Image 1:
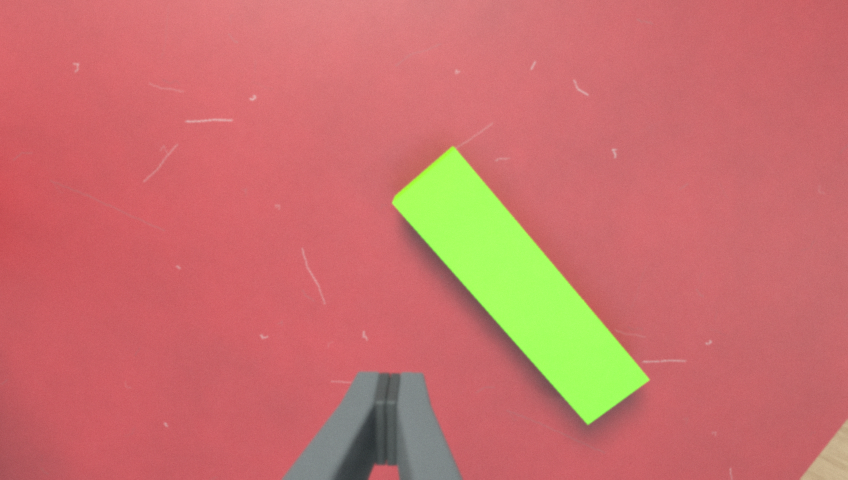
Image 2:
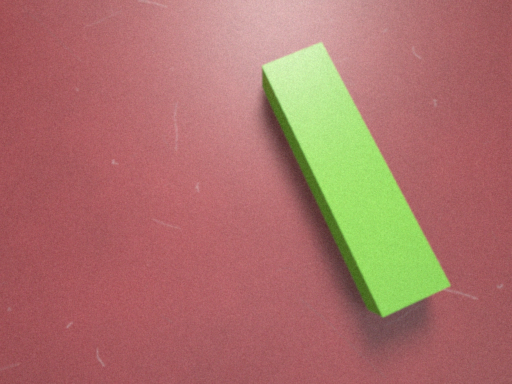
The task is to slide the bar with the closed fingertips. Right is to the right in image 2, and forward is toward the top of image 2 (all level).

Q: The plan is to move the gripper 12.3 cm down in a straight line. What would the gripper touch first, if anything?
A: Nothing
